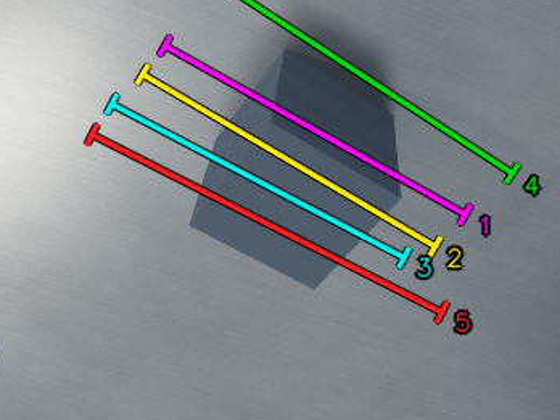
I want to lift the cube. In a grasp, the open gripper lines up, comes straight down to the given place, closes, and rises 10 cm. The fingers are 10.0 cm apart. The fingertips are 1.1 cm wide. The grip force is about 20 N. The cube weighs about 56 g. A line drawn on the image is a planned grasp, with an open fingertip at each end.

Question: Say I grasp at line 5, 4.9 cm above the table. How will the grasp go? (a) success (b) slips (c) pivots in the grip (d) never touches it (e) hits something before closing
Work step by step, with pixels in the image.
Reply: Open fingertips: [92, 134] and [441, 312]
Way in: clear.
Between the pads: nothing. They close 1.0 cm short of it.
Answer: d
